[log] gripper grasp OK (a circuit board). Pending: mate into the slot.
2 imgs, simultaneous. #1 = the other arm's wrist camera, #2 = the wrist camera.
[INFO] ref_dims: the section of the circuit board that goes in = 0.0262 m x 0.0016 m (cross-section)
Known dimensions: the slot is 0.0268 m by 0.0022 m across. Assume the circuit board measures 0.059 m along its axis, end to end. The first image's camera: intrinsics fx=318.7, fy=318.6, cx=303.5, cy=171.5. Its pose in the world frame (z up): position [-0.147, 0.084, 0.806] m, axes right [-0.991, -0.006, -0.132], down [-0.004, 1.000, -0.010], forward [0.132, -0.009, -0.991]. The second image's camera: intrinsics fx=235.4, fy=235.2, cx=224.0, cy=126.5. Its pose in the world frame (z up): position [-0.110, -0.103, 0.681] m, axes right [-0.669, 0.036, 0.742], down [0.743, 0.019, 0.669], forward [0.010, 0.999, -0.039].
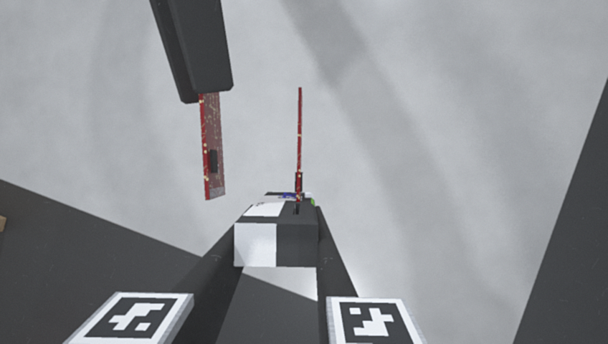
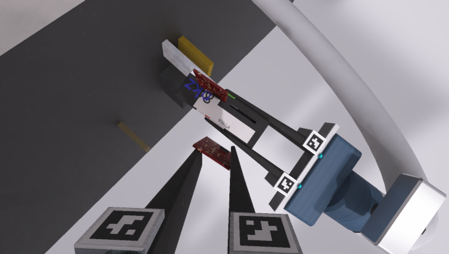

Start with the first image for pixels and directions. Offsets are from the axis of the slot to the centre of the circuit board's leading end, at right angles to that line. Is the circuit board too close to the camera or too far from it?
Too far
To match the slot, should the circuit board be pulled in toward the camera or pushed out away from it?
Pulled in
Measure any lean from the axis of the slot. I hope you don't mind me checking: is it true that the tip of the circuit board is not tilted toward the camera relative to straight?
No
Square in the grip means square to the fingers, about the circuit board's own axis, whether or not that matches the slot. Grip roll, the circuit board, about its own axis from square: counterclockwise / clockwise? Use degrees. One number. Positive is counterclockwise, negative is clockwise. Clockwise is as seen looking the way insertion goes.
-32
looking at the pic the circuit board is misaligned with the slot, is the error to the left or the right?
to the left
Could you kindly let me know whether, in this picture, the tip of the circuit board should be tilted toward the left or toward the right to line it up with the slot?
The tip should be tilted toward the left.
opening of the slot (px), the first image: (296, 208)
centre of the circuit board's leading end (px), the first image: (216, 197)
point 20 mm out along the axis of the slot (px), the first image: (297, 159)
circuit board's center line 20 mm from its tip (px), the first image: (213, 148)
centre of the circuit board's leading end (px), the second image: (219, 145)
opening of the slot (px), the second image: (243, 114)
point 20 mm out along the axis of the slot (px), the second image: (245, 112)
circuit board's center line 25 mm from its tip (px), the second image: (216, 149)
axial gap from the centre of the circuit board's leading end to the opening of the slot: 3.6 mm
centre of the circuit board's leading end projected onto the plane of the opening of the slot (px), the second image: (219, 145)
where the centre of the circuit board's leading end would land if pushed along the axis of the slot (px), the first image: (216, 206)
